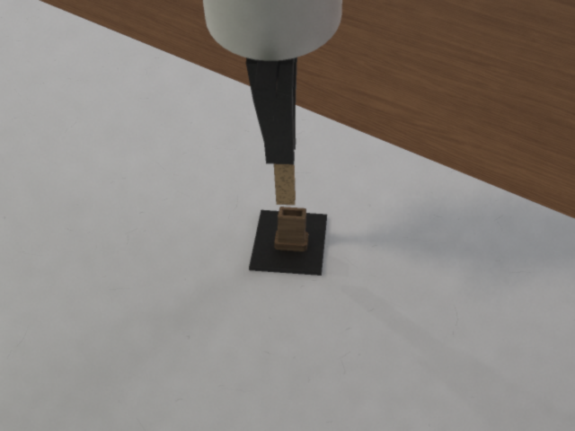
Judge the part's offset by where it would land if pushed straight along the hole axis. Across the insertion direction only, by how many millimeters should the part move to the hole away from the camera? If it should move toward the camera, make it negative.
+6.6 mm

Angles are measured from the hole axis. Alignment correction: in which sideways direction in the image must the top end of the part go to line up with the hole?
Right

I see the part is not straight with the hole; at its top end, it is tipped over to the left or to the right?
It is tipped to the left.

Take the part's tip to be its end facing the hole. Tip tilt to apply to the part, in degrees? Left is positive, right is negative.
+2°

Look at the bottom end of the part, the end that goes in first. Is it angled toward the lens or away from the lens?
away

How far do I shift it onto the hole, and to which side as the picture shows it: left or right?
4.2 mm to the right

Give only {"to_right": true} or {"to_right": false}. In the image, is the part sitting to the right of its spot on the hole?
{"to_right": false}

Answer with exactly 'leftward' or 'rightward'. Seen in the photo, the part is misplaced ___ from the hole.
leftward
